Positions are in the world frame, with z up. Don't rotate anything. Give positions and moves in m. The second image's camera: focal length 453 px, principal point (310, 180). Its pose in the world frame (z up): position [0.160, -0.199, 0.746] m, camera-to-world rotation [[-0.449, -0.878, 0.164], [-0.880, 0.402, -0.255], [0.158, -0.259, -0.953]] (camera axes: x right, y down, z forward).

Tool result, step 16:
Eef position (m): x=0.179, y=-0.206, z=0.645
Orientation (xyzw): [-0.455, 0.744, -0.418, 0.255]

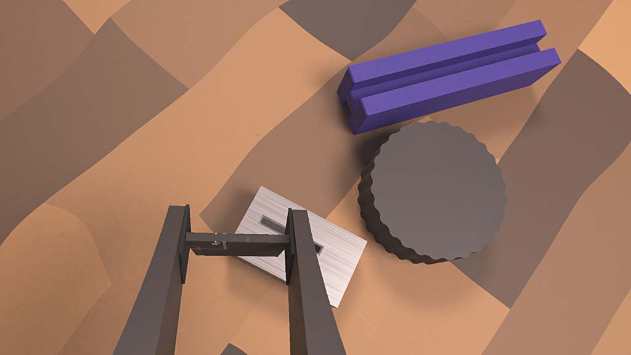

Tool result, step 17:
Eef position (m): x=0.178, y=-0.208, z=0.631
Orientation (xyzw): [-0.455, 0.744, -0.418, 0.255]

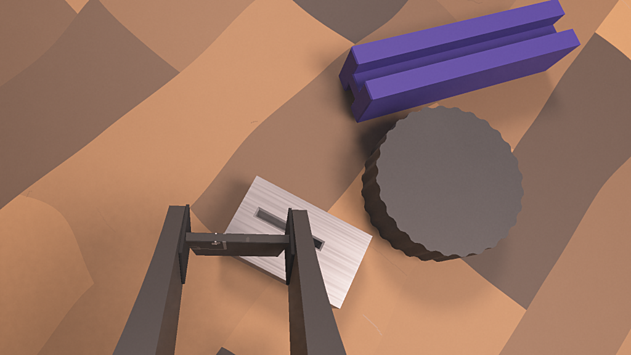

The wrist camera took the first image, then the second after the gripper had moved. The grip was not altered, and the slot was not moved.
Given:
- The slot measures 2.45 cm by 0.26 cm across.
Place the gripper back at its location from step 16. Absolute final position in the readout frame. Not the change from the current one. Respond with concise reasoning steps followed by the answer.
Now at x=0.178, y=-0.208, z=0.631
Move by x=0.001, y=0.002, z=0.014
x: 0.178 + 0.001 = 0.179
y: -0.208 + 0.002 = -0.206
z: 0.631 + 0.014 = 0.645
Final answer: x=0.179, y=-0.206, z=0.645

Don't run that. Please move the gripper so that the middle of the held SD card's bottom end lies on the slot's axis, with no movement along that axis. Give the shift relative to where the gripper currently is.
x=0.001, y=-0.020, z=0.000
